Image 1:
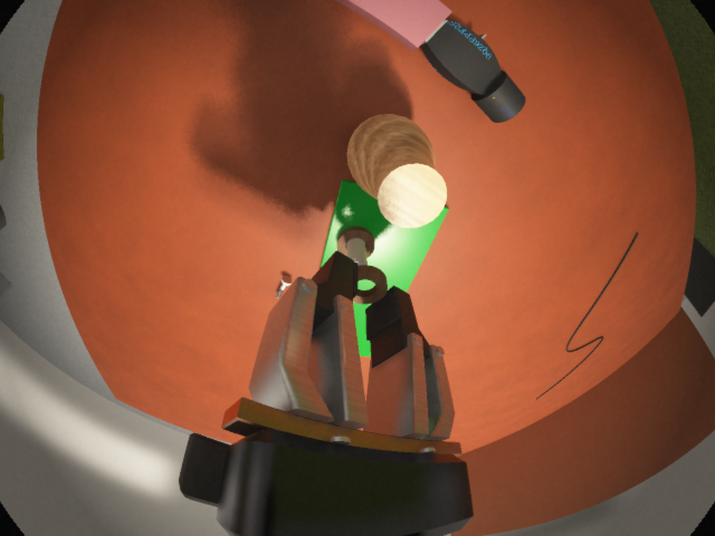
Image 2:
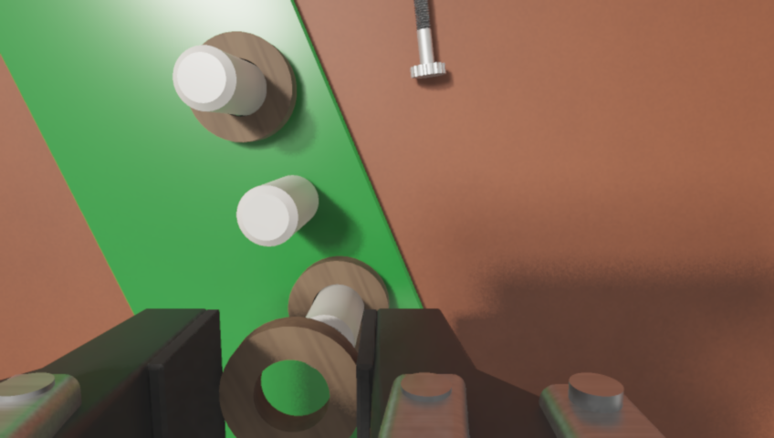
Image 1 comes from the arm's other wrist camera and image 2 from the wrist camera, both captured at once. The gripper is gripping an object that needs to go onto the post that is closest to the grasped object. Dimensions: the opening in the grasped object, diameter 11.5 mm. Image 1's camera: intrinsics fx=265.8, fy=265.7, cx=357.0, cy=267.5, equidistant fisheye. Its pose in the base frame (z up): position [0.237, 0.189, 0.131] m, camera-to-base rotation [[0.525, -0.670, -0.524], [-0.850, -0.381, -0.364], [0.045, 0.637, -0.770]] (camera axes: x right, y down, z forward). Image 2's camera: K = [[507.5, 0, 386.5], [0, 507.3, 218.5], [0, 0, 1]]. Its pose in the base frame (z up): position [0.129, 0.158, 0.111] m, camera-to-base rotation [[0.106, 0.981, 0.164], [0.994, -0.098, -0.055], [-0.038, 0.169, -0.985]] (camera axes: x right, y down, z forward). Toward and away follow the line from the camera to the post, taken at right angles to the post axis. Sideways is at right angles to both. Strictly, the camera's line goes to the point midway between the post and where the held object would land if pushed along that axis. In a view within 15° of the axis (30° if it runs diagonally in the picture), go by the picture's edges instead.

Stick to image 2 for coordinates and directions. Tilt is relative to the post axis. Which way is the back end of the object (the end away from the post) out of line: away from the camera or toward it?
Toward it
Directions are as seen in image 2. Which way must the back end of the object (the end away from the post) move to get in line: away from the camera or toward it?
Away from the camera
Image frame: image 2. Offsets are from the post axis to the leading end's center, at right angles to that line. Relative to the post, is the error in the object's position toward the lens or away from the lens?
Away from the lens
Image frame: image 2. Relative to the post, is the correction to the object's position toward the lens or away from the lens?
Toward the lens
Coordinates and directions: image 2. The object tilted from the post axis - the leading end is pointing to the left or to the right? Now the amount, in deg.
Left, 1°
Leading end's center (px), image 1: (364, 281)
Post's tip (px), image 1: (357, 267)
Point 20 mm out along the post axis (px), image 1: (359, 295)
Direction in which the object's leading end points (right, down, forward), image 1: [0.00, -0.64, 0.77]
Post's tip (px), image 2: (324, 346)
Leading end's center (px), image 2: (297, 381)
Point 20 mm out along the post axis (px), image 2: (301, 405)
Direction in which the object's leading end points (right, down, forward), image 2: [0.00, -0.13, 0.99]
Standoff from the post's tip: 10.6 mm
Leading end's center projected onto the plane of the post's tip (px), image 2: (309, 353)
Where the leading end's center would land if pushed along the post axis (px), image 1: (363, 267)
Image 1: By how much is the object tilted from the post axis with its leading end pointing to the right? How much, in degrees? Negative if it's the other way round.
3
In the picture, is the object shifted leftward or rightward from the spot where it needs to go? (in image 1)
It's shifted rightward.
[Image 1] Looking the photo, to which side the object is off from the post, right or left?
Right
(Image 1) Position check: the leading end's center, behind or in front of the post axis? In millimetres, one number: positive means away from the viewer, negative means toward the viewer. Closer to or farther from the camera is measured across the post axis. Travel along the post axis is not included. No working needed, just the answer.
0.7
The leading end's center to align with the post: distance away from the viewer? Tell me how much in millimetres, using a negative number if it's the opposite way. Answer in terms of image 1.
-0.7
